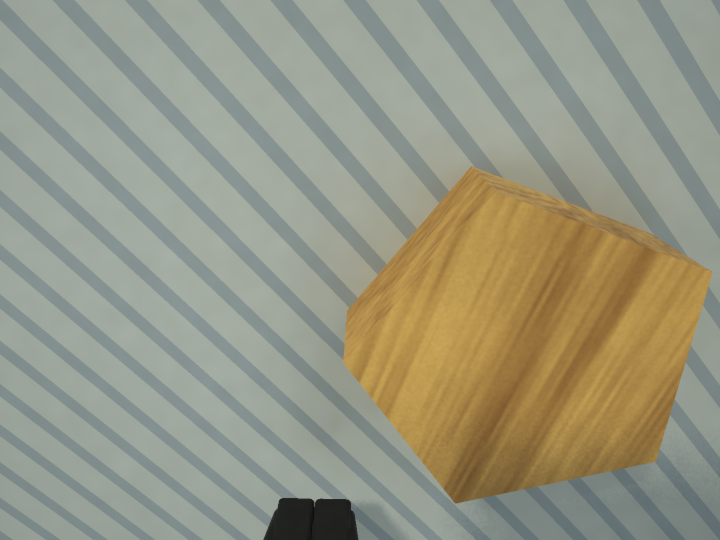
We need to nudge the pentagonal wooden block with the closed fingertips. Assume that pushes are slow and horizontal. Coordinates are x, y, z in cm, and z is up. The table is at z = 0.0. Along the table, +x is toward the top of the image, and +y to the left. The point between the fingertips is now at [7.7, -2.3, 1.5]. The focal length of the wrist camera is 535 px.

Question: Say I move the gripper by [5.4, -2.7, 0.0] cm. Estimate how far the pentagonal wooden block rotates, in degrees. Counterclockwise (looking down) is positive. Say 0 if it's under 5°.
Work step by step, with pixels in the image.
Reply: The push goes from [315, 513] to [444, 305].
In the image, it goes mostly up.
The center of mass is at [515, 340]. Projected to the push's height, it's at [520, 349].
The push's line passes left of the center of mass.
Pushing up, left of the center of mass, turns it clockwise.
Answer: -33

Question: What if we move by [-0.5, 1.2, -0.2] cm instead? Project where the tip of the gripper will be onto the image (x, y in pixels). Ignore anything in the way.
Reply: [268, 525]

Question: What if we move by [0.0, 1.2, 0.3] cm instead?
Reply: [262, 522]

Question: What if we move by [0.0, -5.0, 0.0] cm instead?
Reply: [529, 515]
